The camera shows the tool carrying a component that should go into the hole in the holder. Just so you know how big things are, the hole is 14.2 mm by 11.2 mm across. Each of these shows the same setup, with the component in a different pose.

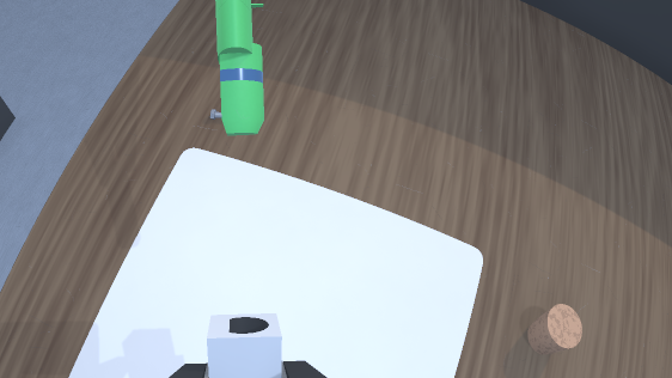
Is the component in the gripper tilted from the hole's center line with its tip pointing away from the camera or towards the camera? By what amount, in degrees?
0°

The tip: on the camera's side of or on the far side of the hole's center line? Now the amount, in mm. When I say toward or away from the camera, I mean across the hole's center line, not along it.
0 mm

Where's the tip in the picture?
(238, 134)

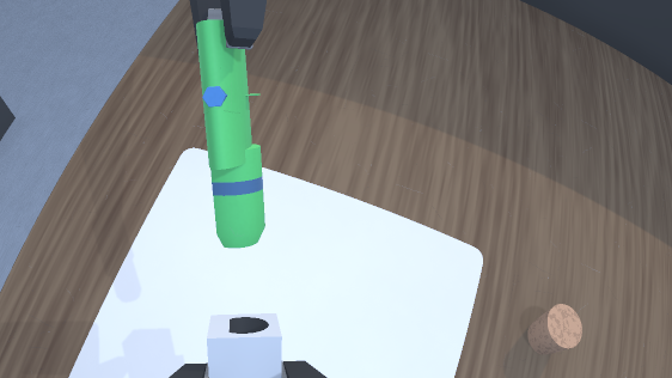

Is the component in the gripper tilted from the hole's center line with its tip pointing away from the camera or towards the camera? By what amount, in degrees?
away, 9°

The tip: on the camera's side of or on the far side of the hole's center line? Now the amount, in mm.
camera's side, 9 mm

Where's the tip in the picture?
(238, 241)

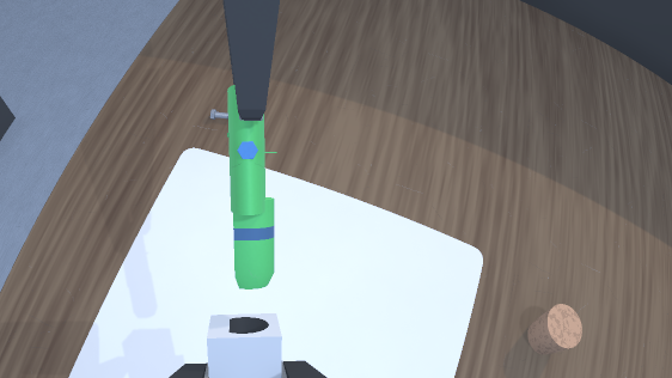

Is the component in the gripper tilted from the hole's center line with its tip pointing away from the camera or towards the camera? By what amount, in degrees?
0°

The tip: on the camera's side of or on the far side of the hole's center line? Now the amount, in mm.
0 mm

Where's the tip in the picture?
(249, 284)

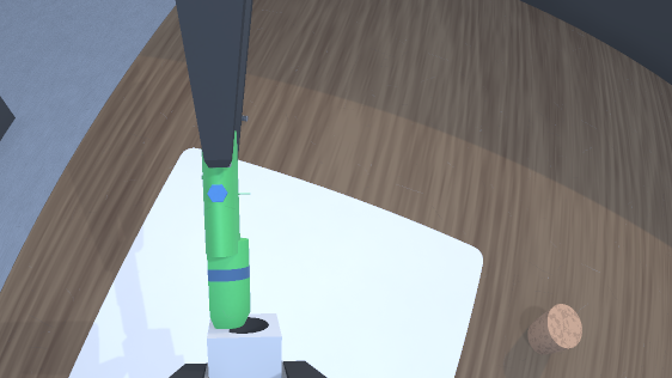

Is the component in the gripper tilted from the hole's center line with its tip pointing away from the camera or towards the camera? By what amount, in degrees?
towards, 3°

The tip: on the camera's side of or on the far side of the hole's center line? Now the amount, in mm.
camera's side, 1 mm

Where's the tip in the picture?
(226, 324)

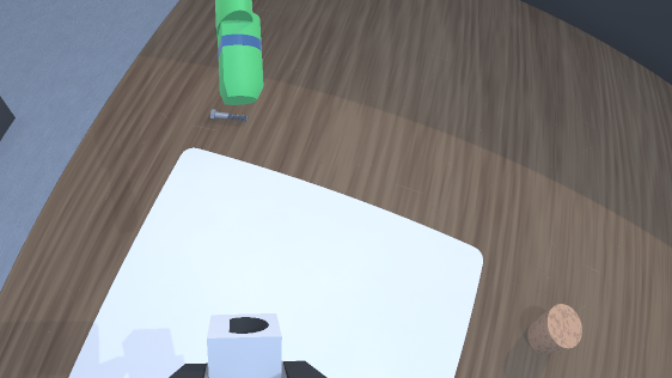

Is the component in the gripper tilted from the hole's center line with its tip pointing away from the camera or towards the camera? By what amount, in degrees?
towards, 6°

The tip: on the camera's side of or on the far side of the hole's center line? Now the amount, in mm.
0 mm

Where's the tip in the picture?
(237, 100)

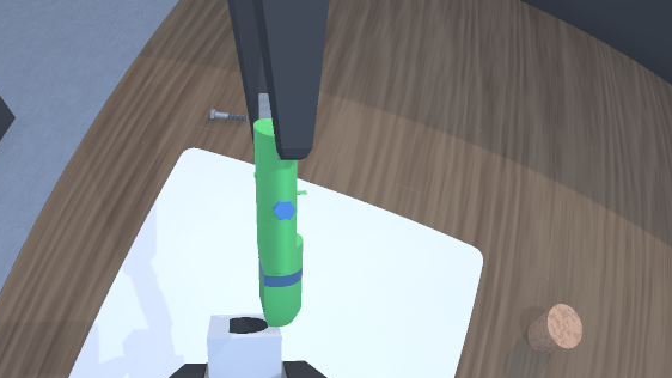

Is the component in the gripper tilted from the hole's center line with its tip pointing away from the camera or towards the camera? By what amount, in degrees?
away, 15°

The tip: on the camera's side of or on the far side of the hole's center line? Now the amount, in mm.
0 mm

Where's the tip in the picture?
(276, 316)

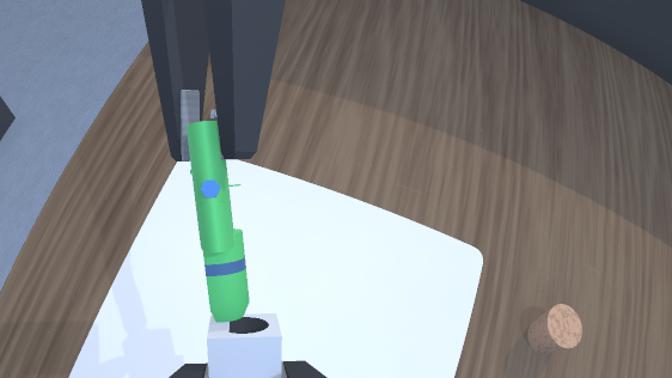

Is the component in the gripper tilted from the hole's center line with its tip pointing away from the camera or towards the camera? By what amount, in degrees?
0°

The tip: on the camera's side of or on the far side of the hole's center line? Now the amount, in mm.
0 mm

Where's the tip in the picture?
(226, 316)

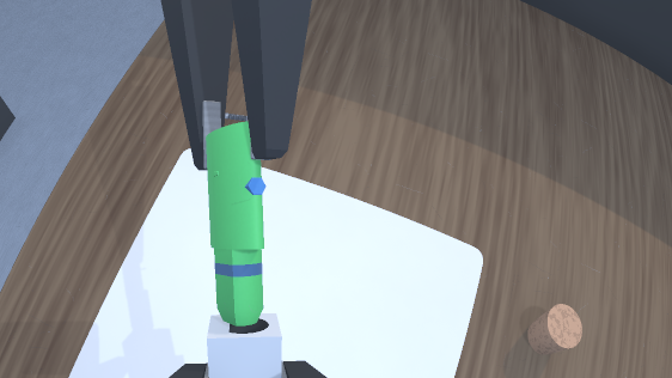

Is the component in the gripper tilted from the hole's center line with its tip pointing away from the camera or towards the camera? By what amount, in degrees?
towards, 7°

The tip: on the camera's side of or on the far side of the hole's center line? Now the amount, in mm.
camera's side, 2 mm

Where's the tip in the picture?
(238, 322)
